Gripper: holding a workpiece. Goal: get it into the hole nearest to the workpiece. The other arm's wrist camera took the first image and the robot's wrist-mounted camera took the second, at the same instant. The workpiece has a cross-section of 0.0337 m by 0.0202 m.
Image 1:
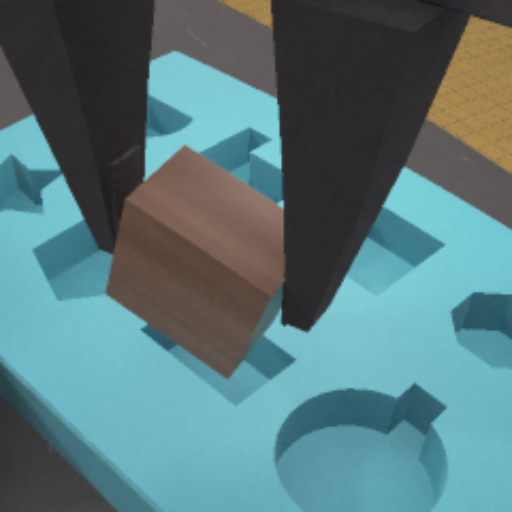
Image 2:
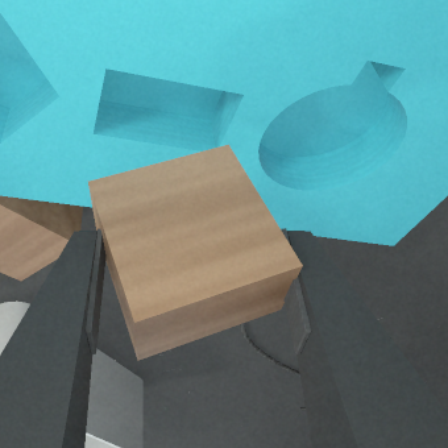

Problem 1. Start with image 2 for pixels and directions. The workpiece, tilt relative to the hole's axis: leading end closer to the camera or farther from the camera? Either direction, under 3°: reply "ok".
Closer

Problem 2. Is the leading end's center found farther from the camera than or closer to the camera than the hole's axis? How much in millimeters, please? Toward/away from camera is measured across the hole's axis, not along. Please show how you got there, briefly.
Image 2: leading end at (160, 189), hole at (166, 115)
Image 1: leading end at (190, 307), hole at (217, 344)
Let g be the gap along the axis, d the offset away from image 2's camera, and s the offset to the right in image 2
s ≈ -2.4 mm
In image 2 it looks 17.8 mm out along the axis: 0.65 g + 0.76 d + 0.01 s = 17.8
In image 1 it looks 8.4 mm out along the axis: 0.68 g - 0.64 d - 0.37 s = 8.4
Solving: g = 18.3 mm, d = 7.8 mm
So: Farther, 7.8 mm

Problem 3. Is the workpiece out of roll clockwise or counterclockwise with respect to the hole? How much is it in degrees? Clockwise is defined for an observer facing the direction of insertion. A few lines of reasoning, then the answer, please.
Across its leading end, its midline runs from (92, 208) to (223, 172)
Matched to the hole, that would run from (93, 197) to (220, 182)
So it's rolled about 14° counterclockwise
So: Counterclockwise, 14°

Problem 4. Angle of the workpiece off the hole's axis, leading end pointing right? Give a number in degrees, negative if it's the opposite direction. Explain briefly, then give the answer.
Leading end at (160, 189)
30 mm back along its center line: (209, 299)
If it were straight, that would be at (165, 303)
The difference has a component of 44.8 px right
At about 4.95 px/mm, that's 44.8 / 4.95 = 9.1 mm
Its back end leans asin(9.1 / 30) = 18° that way, so its leading end points left
So: -18

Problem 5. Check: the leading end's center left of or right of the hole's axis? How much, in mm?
Left, 2.4 mm
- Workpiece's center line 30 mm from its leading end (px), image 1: (221, 227)
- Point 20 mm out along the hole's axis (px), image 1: (217, 285)
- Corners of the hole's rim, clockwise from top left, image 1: (139, 329), (200, 289), (297, 360), (235, 406)
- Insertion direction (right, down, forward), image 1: [0.00, 0.57, 0.82]
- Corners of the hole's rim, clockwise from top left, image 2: (105, 68), (244, 94), (216, 153), (93, 133)
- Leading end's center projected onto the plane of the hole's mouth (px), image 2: (158, 137)
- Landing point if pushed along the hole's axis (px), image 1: (192, 360)

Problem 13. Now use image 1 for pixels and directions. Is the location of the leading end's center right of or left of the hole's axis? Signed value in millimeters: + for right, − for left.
-6.1

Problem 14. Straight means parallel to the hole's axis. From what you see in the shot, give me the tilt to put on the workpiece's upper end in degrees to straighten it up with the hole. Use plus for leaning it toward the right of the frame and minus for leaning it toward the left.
-13°

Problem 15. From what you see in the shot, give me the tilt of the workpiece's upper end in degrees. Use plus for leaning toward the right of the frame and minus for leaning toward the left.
13°
